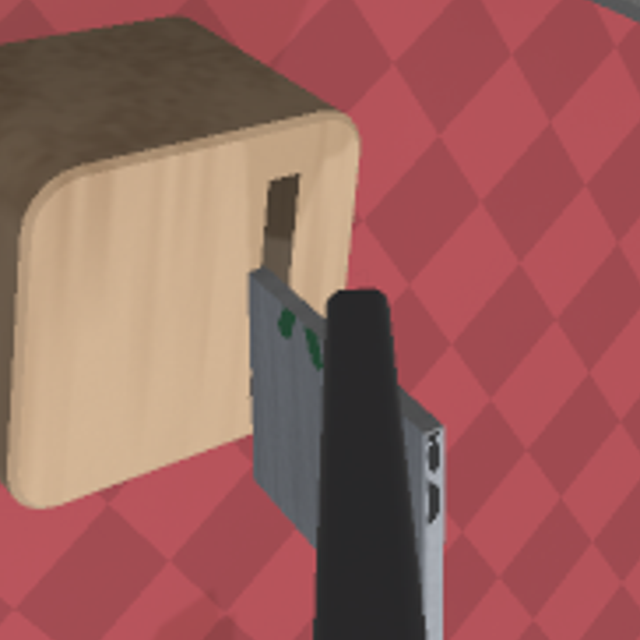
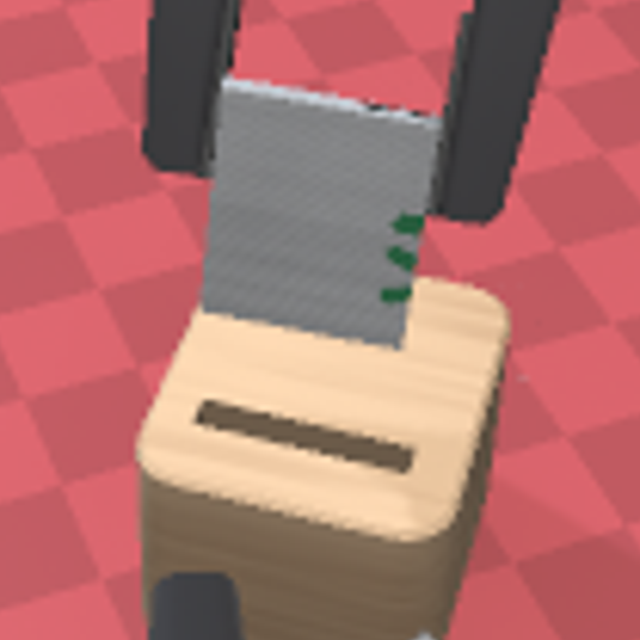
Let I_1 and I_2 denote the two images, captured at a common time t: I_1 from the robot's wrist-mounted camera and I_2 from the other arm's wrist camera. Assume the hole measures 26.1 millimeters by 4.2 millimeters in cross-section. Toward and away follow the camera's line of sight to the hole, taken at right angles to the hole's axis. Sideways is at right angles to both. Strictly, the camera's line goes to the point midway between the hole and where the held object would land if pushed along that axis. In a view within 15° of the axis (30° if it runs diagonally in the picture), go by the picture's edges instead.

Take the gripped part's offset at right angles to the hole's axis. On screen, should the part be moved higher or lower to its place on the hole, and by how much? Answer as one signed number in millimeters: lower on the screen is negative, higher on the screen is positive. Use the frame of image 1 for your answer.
+7.9 mm
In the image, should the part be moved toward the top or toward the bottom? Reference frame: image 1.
Top
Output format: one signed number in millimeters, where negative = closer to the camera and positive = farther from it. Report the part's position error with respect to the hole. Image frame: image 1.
-3.8
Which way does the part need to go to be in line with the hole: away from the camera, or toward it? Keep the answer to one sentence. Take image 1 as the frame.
It needs to go away from the camera.
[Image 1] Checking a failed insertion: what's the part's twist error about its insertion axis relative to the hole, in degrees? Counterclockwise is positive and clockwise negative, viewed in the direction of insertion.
6°
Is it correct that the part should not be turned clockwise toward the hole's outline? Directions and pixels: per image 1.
No
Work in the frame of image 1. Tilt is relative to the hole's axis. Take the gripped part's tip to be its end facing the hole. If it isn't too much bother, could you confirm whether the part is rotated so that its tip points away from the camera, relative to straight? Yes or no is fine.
Yes
